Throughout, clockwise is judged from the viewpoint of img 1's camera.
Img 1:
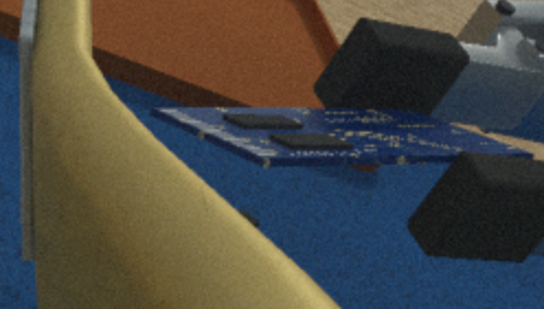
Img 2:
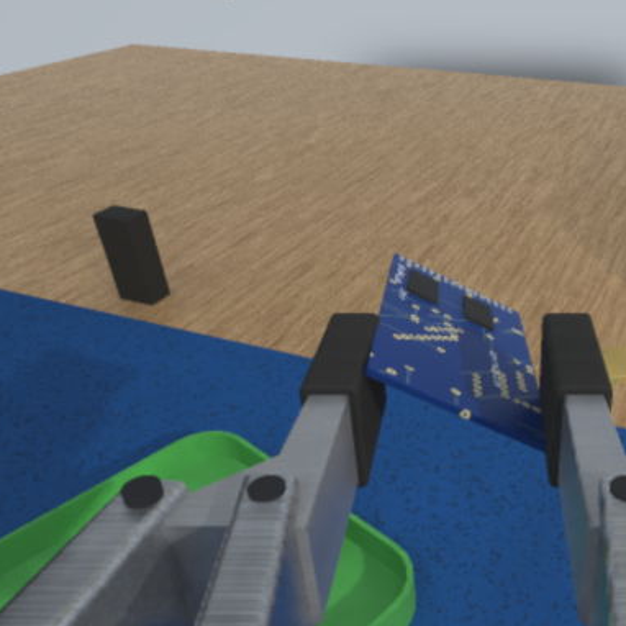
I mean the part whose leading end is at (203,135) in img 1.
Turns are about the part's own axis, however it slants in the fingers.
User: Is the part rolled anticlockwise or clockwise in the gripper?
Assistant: anticlockwise
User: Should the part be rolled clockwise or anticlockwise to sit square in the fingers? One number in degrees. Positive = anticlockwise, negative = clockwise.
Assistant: -28
